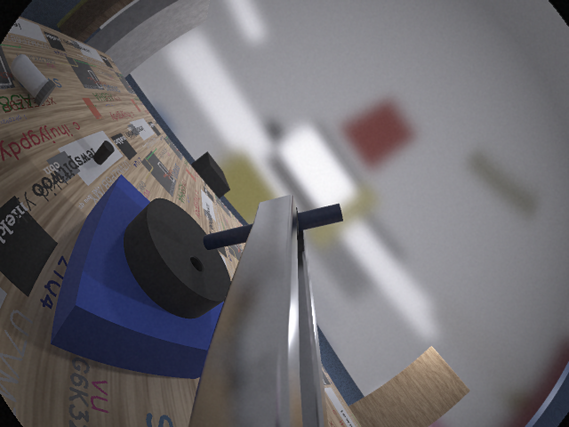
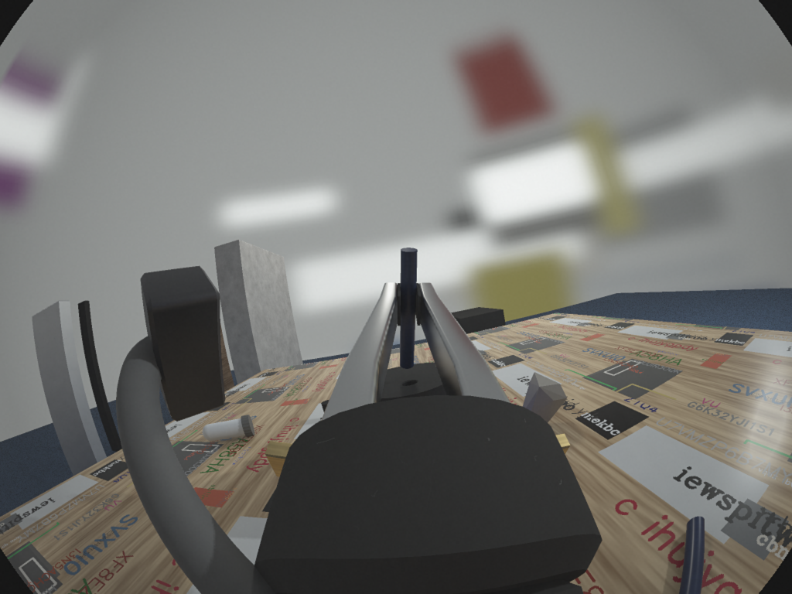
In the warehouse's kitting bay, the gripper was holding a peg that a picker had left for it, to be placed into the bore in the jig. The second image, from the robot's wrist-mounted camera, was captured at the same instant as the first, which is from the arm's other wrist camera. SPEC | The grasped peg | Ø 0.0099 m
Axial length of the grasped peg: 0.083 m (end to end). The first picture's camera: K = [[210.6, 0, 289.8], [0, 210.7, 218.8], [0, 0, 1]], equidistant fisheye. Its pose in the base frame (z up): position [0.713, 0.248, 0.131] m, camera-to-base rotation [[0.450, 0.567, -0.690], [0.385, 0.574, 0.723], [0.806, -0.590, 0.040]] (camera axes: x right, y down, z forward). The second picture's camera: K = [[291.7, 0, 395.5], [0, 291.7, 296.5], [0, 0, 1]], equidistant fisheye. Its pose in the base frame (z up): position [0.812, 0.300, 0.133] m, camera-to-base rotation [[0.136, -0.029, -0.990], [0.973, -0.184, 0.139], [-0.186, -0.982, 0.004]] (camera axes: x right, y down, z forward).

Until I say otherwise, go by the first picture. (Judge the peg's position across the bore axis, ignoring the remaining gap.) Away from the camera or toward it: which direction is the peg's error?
Away from the camera.

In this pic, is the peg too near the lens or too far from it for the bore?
Too far

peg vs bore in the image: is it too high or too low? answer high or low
high

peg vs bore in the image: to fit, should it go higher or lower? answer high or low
low

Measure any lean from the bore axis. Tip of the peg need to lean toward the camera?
Yes

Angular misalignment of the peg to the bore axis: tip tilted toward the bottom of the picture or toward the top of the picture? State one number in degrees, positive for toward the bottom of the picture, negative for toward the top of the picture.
-21.0

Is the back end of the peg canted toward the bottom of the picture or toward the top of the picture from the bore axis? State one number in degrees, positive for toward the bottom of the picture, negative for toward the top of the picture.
+21.0

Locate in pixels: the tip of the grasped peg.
[207, 242]

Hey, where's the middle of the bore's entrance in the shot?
[197, 263]

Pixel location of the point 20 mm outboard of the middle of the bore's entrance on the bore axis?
[222, 244]

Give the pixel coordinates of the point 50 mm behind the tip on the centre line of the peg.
[282, 225]

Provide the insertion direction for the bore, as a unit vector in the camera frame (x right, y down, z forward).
[-0.81, 0.59, -0.04]

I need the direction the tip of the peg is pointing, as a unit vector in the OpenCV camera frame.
[-0.96, 0.22, 0.18]

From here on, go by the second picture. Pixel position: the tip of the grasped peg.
[406, 364]

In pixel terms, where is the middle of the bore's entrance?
[409, 382]

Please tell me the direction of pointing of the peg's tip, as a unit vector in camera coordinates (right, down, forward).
[0.00, 0.91, 0.41]

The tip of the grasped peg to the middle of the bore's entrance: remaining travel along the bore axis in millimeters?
9.7 mm

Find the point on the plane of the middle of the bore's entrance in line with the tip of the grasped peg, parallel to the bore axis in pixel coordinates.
[409, 377]

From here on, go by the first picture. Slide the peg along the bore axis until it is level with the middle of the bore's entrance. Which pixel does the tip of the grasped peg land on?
[196, 250]

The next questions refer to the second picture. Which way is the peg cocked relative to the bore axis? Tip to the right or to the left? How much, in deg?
left, 9.6 deg

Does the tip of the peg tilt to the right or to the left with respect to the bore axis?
left
